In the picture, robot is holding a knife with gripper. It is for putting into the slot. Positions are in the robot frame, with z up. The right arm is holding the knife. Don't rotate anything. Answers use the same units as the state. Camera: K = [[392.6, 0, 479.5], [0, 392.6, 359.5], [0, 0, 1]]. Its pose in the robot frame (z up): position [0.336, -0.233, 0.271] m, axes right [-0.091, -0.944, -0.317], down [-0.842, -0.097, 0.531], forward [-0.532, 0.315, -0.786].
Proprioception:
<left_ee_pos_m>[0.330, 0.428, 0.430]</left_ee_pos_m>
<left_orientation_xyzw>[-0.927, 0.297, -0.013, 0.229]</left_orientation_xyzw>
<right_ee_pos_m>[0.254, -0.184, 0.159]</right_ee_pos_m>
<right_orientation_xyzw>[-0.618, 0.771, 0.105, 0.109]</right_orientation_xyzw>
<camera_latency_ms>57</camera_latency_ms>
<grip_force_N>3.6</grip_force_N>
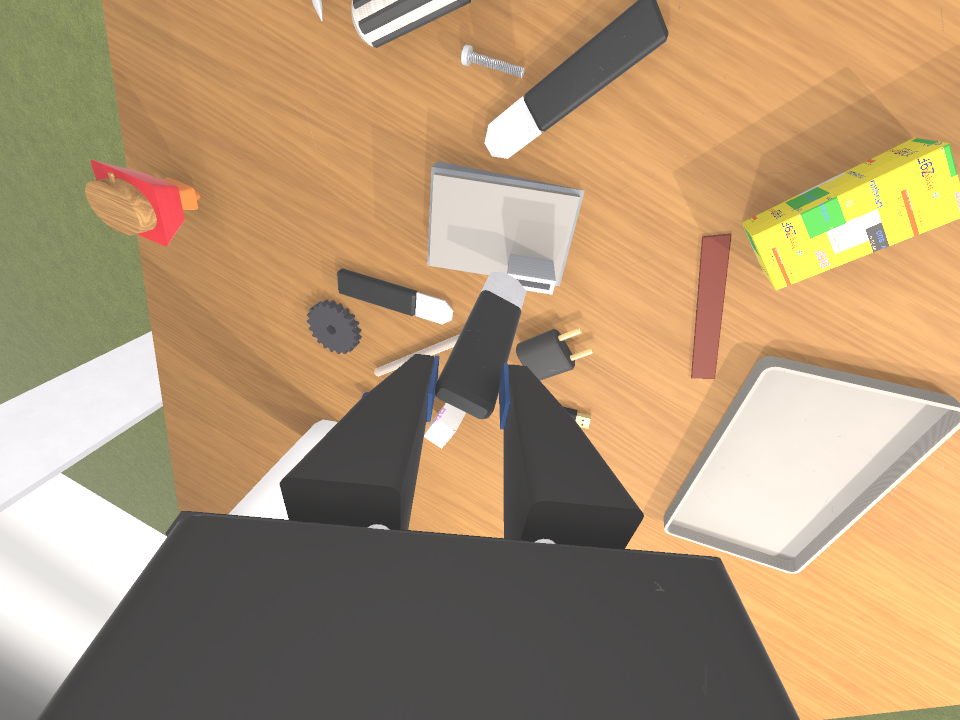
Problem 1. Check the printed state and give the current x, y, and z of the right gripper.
[0.254, -0.184, 0.159]

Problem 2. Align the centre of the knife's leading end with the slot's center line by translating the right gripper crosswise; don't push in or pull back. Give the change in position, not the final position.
[-0.014, -0.010, -0.003]
